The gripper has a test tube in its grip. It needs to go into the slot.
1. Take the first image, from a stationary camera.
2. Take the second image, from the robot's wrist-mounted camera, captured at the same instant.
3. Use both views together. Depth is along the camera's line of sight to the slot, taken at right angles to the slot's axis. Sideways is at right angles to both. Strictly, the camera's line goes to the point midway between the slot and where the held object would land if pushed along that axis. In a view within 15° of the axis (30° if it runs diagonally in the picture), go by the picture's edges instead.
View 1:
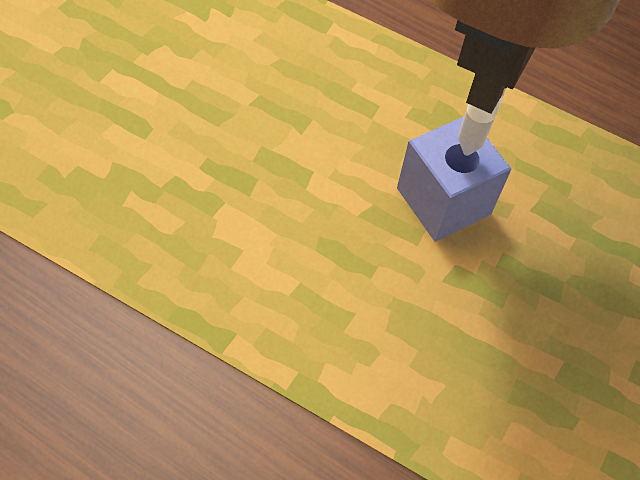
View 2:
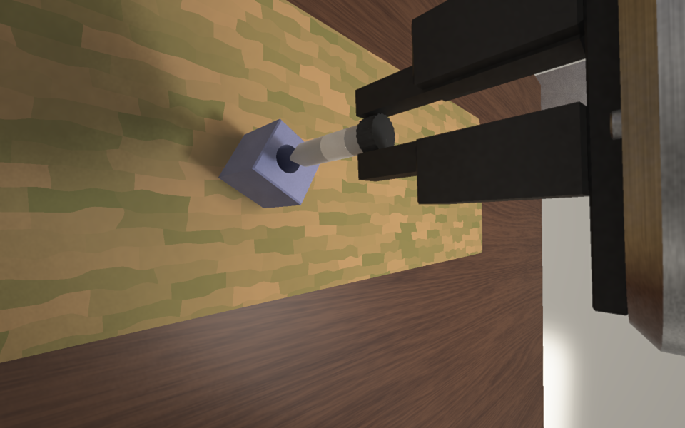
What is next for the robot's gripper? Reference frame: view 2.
It's lined up and straight, so push it straight in.
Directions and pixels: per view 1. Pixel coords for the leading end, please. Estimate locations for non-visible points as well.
x=466, y=152
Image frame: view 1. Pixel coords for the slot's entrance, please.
x=462, y=158
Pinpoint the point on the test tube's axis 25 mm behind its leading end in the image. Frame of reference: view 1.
x=479, y=117
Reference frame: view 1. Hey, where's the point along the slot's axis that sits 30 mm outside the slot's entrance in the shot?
x=477, y=116
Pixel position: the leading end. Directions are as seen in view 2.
x=292, y=158
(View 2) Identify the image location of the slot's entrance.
x=288, y=159
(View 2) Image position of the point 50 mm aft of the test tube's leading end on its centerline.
x=364, y=138
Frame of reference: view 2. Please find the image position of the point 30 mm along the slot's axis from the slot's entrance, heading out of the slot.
x=326, y=148
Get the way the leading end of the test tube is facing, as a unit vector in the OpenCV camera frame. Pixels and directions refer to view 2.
[-0.72, 0.02, 0.70]
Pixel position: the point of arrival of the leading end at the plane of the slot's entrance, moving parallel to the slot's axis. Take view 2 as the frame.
x=287, y=159
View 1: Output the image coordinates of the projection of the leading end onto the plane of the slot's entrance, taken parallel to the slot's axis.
x=464, y=158
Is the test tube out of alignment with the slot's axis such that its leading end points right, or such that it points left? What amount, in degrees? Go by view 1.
0 degrees
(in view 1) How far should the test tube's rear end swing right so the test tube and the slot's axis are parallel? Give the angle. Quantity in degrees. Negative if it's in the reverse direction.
0
